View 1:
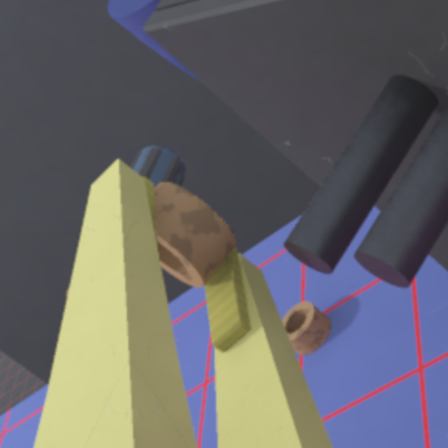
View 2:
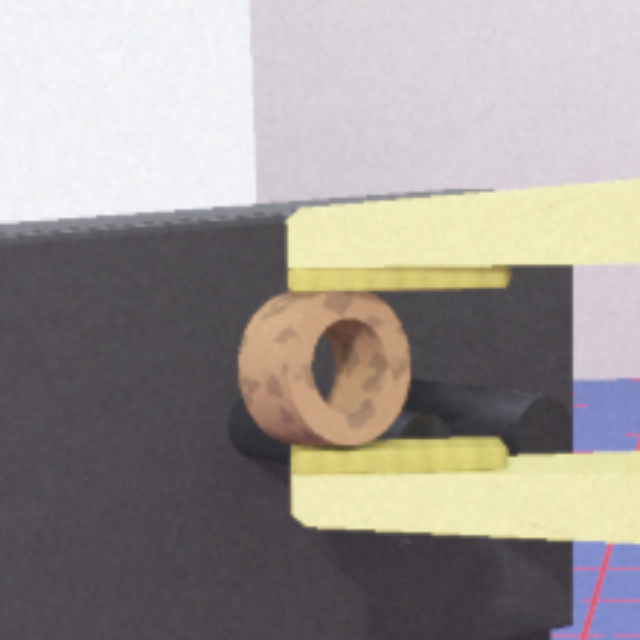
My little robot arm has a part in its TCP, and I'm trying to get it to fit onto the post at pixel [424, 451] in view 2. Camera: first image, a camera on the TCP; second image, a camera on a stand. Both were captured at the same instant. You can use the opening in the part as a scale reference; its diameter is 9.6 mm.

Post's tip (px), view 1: [307, 258]
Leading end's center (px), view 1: [197, 213]
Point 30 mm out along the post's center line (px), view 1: [198, 430]
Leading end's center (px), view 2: [298, 368]
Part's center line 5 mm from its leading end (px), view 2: [327, 367]
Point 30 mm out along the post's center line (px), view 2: [619, 484]
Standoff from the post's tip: 0.9 mm
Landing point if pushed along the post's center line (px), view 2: [293, 368]
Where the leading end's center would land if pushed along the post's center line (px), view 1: [200, 209]
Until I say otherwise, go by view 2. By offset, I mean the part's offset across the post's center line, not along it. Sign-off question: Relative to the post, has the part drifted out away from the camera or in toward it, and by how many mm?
In toward the camera, 19.6 mm
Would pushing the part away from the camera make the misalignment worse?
No
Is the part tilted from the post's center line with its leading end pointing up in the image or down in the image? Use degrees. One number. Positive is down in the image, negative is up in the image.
5.7
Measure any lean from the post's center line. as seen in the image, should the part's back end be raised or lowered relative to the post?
it should be lowered.
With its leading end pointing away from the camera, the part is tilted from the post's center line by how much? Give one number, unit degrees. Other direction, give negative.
1.3
